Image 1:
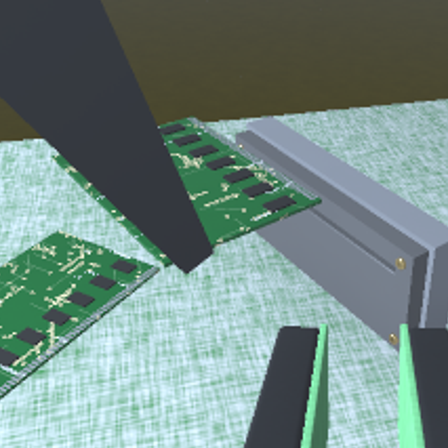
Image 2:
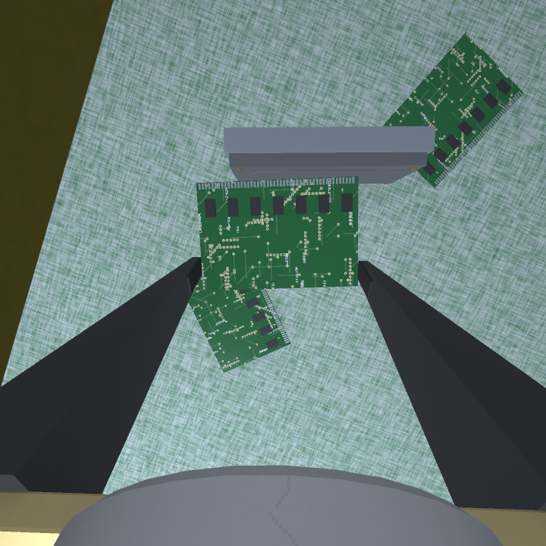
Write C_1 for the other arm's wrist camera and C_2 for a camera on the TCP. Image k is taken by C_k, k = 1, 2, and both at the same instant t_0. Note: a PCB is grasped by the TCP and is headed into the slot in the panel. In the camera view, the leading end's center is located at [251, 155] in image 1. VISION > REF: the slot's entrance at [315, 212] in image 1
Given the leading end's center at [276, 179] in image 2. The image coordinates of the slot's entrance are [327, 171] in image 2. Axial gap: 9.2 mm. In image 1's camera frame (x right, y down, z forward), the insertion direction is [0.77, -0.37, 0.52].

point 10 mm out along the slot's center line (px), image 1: [296, 220]
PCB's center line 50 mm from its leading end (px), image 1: [144, 191]
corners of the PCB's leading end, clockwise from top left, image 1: [195, 117], [318, 196], [318, 200], [196, 121]
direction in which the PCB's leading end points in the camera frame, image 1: [0.76, -0.38, 0.53]
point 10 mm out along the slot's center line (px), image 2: [327, 186]
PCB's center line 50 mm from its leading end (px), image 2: [279, 261]
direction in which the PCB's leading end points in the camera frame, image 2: [-0.04, -0.99, -0.11]
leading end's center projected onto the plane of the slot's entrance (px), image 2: [276, 164]
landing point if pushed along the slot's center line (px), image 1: [268, 149]
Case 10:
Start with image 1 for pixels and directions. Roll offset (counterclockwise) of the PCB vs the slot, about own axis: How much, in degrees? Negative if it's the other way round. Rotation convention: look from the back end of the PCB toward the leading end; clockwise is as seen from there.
+1
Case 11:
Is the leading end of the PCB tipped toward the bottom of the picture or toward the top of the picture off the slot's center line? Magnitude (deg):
up, 1°
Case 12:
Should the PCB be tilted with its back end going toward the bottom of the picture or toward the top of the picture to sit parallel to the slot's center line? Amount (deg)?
up, 1°
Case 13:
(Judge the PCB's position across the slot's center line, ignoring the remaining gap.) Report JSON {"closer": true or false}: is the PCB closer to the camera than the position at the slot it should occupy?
{"closer": false}
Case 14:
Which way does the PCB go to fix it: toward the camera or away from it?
Toward the camera, 19.4 mm.
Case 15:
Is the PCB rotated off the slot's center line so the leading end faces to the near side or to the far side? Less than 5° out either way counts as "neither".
neither
